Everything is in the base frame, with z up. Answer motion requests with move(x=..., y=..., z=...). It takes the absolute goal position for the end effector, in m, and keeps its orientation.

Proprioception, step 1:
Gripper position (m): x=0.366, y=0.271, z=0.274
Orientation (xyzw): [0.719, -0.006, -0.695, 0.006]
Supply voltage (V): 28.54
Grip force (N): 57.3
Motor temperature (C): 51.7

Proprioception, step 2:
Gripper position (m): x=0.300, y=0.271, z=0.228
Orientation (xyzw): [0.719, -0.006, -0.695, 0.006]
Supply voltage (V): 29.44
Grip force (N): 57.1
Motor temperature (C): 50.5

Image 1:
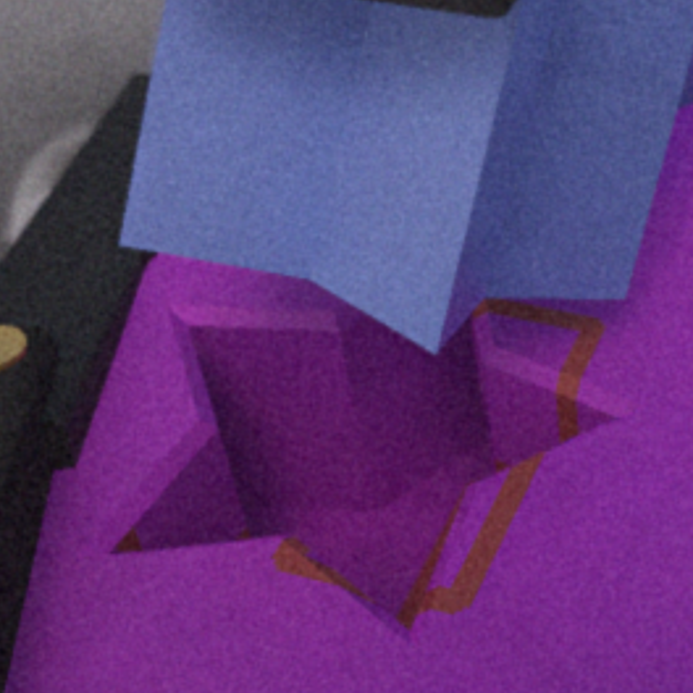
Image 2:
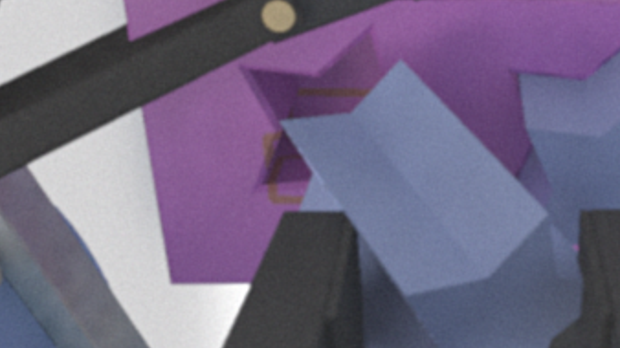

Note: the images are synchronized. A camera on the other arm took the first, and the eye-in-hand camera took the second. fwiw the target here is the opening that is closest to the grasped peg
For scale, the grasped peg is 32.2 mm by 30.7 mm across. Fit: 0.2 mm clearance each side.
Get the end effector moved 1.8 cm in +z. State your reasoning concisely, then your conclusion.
Now at x=0.300, y=0.271, z=0.228
Move by x=0.000, y=0.000, z=0.018
x: 0.300 + 0.000 = 0.300
y: 0.271 + 0.000 = 0.271
z: 0.228 + 0.018 = 0.246
=> move(x=0.300, y=0.271, z=0.246)
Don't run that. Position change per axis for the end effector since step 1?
x=-0.066, y=0.000, z=-0.046
